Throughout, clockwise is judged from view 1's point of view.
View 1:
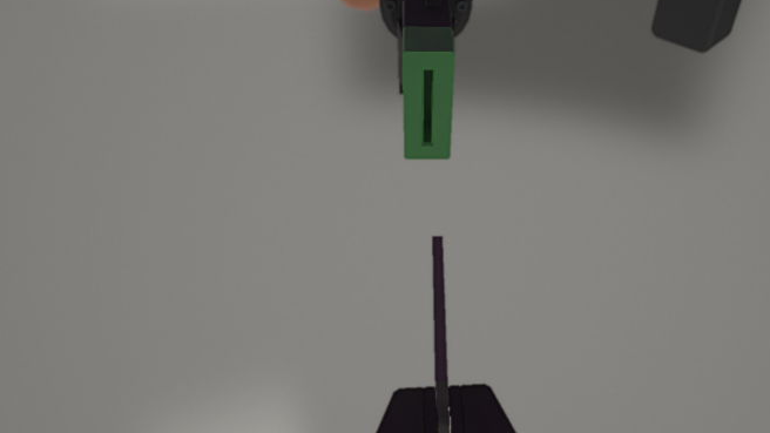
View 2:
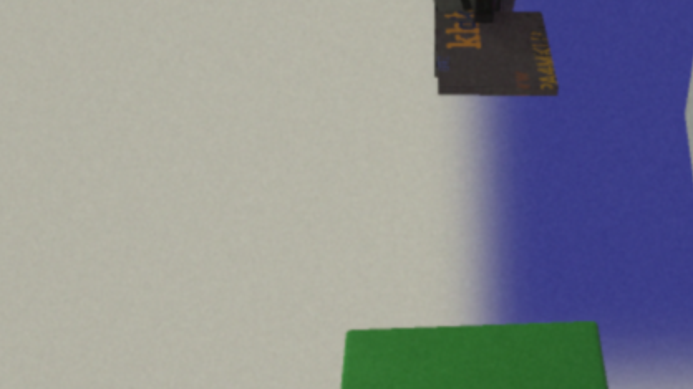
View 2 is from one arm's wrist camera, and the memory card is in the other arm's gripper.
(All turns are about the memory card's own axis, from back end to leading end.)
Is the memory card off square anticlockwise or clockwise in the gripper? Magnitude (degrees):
0°

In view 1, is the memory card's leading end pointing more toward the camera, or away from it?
away
